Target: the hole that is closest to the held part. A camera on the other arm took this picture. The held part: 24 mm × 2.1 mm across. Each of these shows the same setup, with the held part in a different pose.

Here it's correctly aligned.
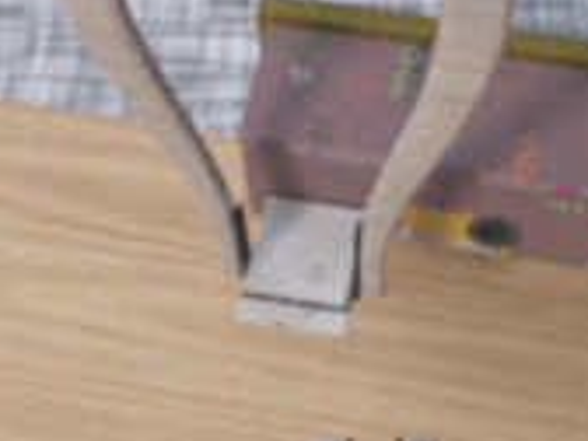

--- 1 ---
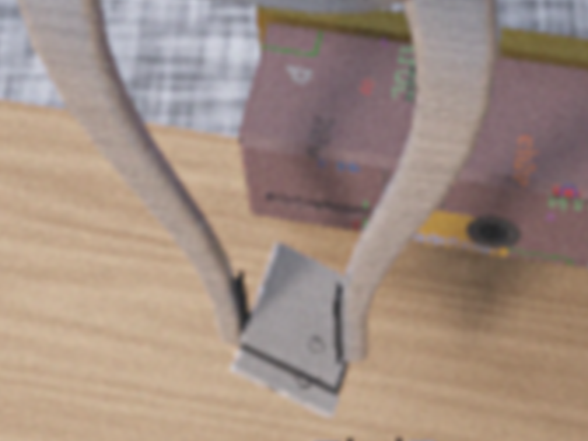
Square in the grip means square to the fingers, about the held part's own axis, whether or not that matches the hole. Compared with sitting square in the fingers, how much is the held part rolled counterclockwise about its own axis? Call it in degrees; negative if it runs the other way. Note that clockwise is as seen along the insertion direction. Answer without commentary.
-30
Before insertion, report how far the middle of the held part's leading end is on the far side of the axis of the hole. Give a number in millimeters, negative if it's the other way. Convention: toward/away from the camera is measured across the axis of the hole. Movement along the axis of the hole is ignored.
-3
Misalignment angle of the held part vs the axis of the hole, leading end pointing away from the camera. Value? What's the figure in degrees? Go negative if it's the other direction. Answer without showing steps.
-2
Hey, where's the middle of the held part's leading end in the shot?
[324, 267]
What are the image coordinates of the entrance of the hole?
[319, 205]

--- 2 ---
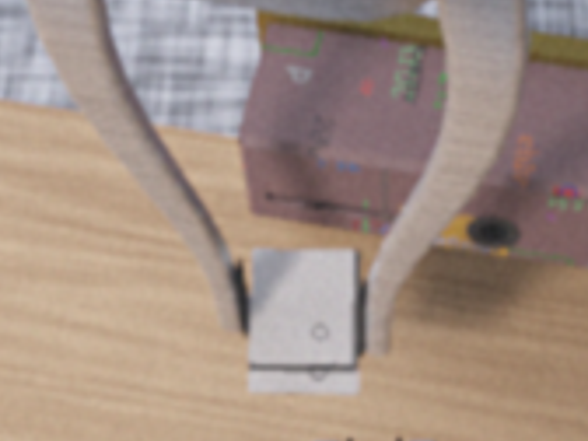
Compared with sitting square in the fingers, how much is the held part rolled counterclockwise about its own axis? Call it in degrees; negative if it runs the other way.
-1
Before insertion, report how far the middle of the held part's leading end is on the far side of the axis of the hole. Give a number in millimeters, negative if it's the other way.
-2
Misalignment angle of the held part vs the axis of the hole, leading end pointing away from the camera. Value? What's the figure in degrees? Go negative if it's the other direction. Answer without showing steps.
-15
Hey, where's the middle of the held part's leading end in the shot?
[307, 250]
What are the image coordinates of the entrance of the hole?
[319, 205]

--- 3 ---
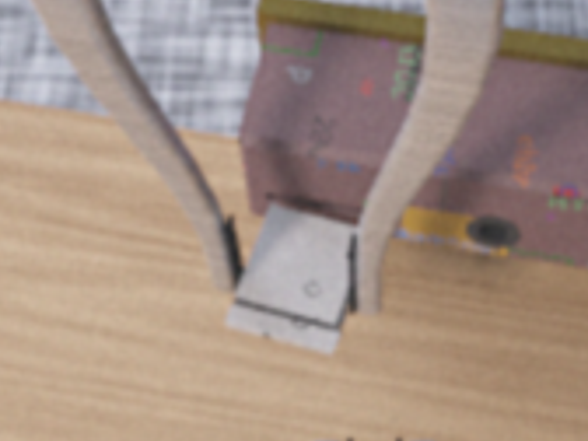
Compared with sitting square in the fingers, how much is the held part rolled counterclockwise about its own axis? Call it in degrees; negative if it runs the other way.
-4
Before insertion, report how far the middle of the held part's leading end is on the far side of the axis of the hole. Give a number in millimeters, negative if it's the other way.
-2
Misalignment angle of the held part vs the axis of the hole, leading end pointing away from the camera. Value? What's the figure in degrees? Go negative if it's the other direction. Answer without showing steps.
1
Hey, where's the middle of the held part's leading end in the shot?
[322, 220]
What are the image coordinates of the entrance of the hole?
[319, 205]

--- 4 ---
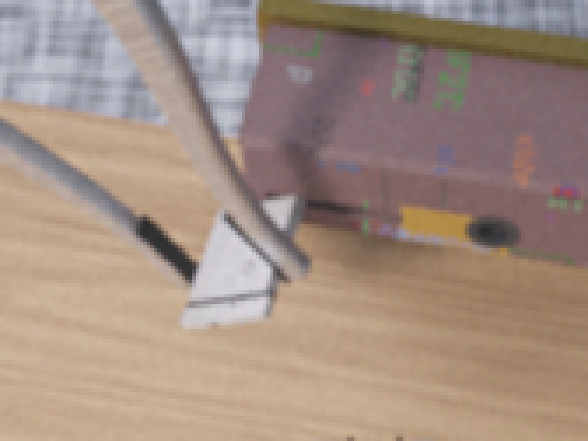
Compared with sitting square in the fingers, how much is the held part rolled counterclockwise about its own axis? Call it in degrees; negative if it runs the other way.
0
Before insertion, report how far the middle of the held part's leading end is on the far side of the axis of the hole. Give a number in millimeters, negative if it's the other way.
4
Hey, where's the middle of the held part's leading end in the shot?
[262, 205]
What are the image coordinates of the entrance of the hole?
[319, 205]

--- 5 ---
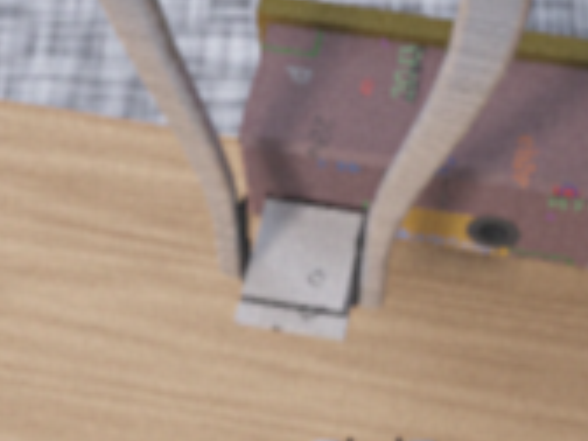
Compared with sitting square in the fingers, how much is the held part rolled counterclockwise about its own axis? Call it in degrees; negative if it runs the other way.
1
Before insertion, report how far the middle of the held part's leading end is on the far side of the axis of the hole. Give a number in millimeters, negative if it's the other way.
0
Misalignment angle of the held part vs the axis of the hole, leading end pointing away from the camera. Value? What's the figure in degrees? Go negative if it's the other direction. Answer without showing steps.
0
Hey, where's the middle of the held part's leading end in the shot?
[318, 210]
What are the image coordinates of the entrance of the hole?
[319, 205]

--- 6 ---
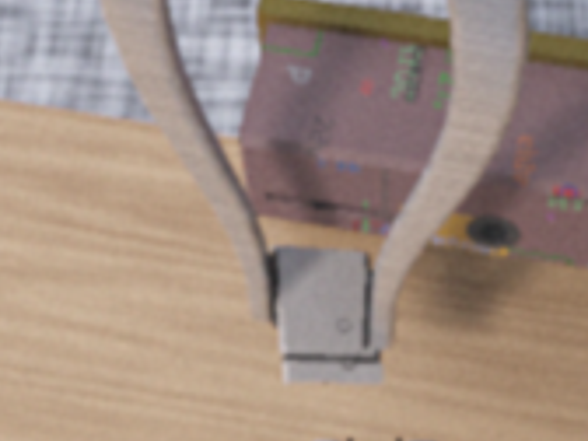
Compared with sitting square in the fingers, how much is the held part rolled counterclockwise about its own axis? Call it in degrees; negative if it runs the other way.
-30
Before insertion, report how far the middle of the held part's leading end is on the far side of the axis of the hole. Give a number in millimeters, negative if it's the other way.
6
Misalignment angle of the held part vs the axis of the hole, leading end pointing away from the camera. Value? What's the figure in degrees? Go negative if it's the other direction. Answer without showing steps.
-10
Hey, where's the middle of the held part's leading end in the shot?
[320, 249]
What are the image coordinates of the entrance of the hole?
[319, 205]

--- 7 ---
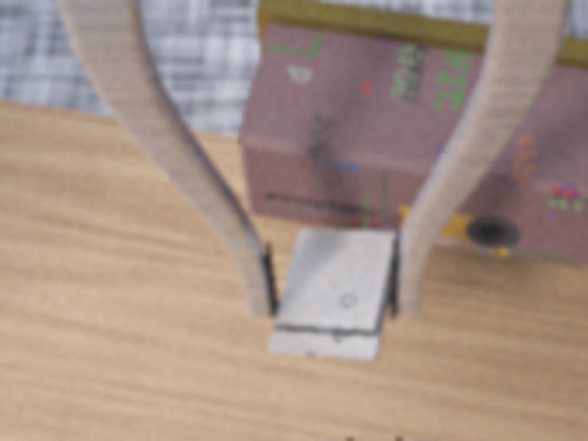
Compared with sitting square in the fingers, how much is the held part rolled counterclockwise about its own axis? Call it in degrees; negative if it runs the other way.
11
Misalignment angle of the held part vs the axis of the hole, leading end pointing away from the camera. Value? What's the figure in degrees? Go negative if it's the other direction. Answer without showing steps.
0
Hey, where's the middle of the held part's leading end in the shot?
[351, 232]
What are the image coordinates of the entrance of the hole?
[319, 205]
